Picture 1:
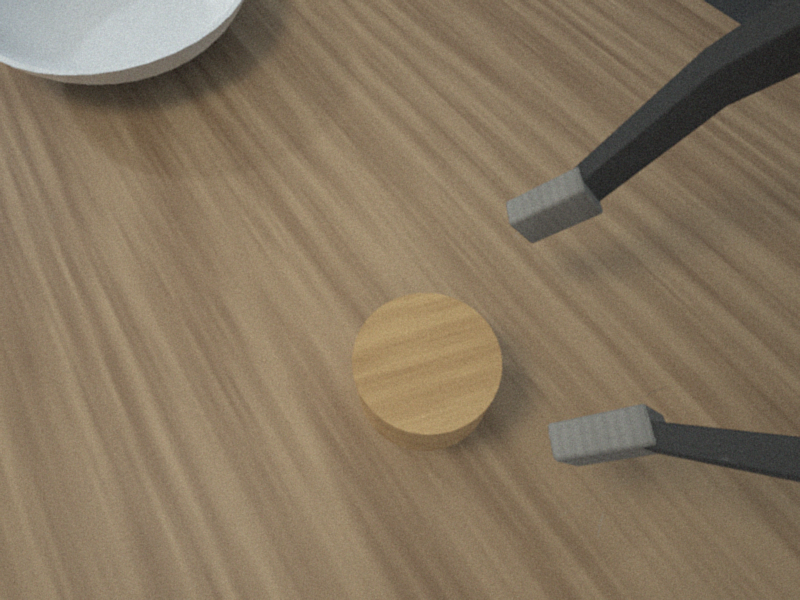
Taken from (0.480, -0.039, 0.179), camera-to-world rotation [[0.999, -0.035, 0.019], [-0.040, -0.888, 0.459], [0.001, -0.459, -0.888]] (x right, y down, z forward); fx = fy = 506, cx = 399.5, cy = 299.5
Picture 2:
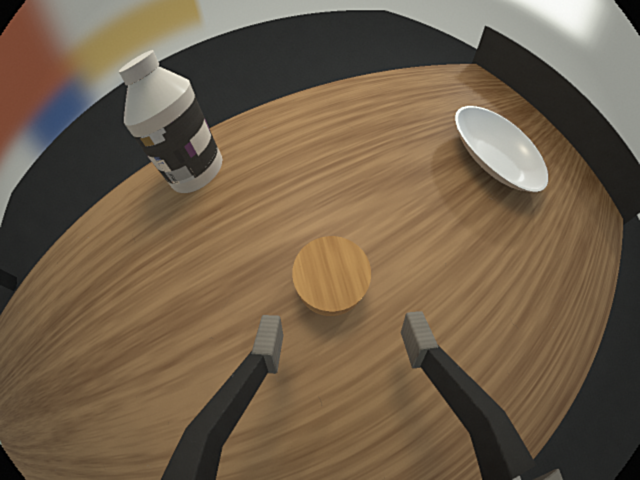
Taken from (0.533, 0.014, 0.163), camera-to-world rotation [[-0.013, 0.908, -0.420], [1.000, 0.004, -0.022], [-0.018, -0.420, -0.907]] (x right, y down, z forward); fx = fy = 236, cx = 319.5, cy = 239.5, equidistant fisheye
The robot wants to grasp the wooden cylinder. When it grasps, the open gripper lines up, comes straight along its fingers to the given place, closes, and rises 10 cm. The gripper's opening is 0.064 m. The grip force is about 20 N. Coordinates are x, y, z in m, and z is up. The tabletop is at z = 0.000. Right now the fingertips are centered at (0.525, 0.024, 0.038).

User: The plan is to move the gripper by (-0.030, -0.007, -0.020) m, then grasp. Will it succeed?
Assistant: Yes.
